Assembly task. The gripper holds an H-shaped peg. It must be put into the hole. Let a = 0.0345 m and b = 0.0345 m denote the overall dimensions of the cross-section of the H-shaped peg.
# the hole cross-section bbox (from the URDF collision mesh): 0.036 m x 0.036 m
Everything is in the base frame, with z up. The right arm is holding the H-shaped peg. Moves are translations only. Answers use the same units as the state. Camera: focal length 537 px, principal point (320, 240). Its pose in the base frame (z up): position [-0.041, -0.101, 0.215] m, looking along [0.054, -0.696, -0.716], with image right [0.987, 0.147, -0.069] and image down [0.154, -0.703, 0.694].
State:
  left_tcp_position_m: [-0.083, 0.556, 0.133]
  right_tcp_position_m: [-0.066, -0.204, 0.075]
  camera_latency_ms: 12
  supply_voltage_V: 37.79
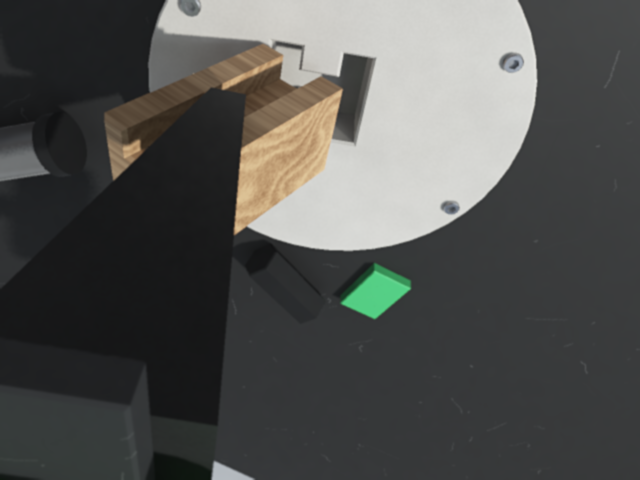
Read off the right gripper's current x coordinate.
-0.066
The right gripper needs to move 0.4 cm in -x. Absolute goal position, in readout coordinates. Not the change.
[-0.070, -0.204, 0.075]
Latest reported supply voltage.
37.79 V
